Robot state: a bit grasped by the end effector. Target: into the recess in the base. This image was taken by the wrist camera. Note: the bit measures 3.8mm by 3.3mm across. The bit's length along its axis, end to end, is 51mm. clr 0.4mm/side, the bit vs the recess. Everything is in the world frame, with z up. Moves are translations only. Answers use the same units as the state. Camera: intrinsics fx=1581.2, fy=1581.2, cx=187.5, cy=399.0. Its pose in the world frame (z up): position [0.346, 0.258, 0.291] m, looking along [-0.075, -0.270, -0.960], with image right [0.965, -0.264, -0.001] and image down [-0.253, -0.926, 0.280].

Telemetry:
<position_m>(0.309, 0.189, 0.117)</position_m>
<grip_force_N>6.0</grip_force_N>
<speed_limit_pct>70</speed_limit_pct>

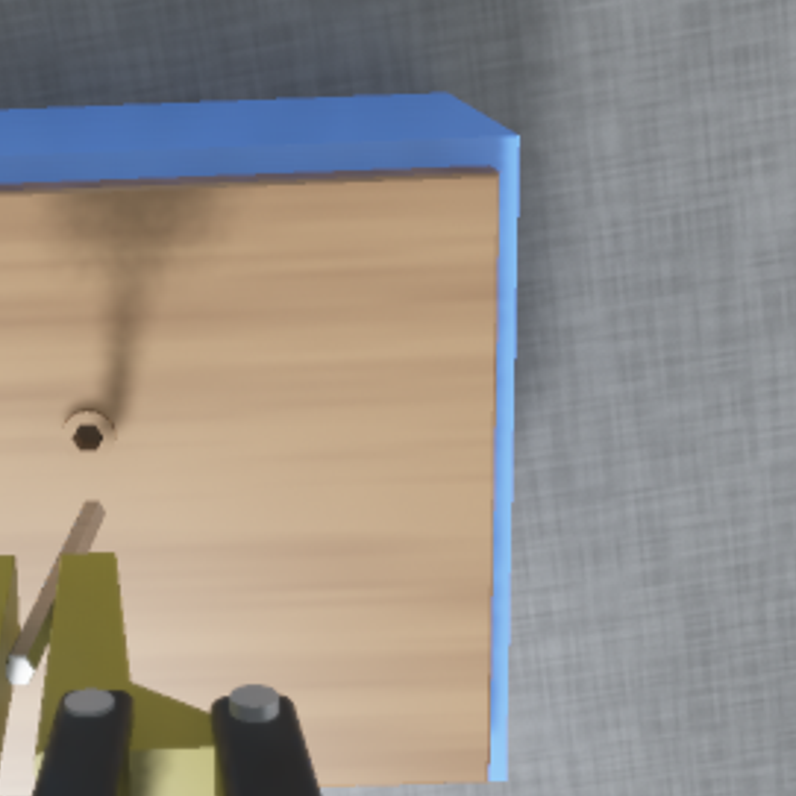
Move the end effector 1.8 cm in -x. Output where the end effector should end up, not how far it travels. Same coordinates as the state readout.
(0.291, 0.189, 0.117)
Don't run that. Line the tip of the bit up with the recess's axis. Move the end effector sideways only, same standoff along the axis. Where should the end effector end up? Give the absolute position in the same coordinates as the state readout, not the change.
(0.310, 0.197, 0.117)
